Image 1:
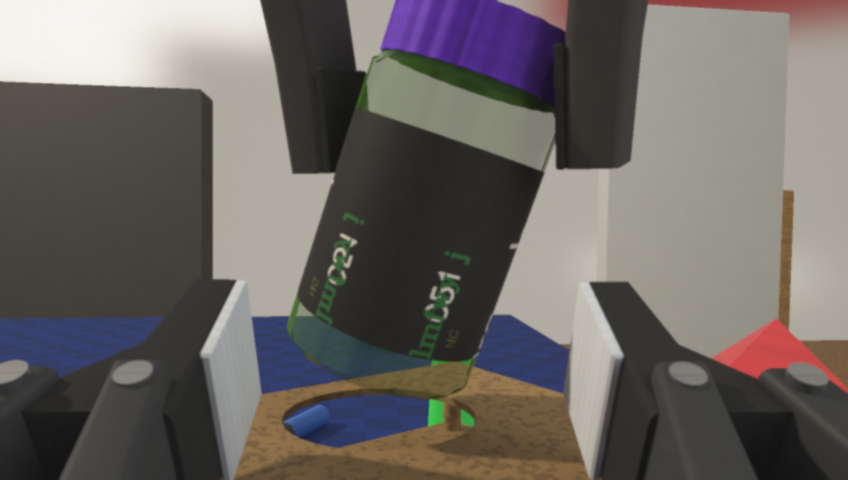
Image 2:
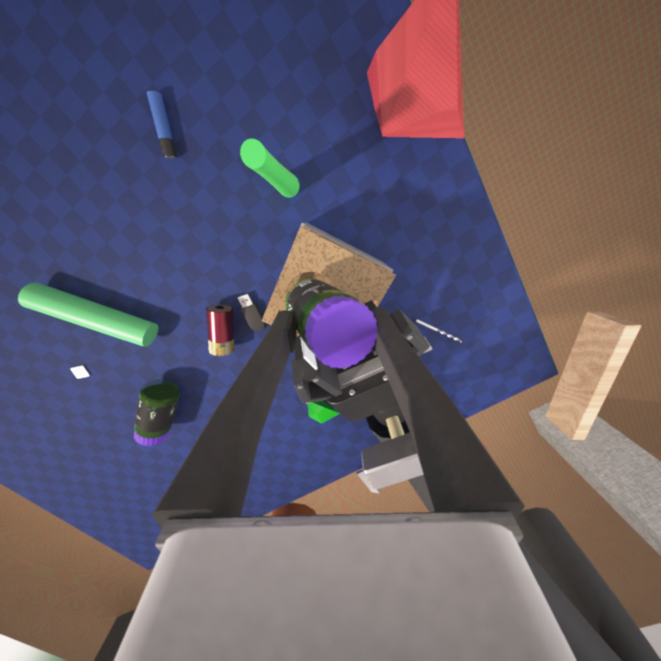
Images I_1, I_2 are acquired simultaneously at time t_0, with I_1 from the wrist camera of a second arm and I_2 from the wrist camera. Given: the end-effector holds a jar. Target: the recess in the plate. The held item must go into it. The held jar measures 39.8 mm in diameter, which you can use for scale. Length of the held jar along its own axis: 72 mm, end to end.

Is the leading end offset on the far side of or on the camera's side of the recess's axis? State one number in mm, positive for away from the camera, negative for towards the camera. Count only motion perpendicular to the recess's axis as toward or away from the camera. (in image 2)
2

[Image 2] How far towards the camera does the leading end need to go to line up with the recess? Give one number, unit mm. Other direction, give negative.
2

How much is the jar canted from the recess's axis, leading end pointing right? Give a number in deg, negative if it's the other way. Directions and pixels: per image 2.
-18

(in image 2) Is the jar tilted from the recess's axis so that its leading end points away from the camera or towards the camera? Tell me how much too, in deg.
Away, 8°

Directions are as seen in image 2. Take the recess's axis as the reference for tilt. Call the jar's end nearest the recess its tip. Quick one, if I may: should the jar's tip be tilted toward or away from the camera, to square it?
Toward
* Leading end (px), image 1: (376, 357)
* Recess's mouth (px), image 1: (380, 414)
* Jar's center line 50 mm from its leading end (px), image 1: (453, 131)
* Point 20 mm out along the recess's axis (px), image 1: (381, 322)
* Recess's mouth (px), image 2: (311, 297)
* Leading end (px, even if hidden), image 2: (310, 303)
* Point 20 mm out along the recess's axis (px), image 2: (309, 304)
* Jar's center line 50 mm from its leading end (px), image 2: (331, 323)
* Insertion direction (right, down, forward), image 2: [0.00, -0.39, 0.92]
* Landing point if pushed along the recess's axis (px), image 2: (311, 299)
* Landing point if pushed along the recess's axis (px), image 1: (375, 416)

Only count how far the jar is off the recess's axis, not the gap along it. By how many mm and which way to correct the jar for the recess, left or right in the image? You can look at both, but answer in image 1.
1 mm right

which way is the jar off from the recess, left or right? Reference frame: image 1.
left
